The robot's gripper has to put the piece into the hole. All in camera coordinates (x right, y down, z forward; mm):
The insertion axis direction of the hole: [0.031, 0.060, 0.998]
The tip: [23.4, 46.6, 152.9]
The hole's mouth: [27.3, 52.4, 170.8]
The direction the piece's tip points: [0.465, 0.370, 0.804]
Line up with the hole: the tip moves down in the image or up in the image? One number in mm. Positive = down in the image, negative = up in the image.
4.7
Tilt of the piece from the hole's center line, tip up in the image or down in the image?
down
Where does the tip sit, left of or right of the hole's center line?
left
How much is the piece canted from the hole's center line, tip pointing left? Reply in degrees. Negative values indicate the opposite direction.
-26
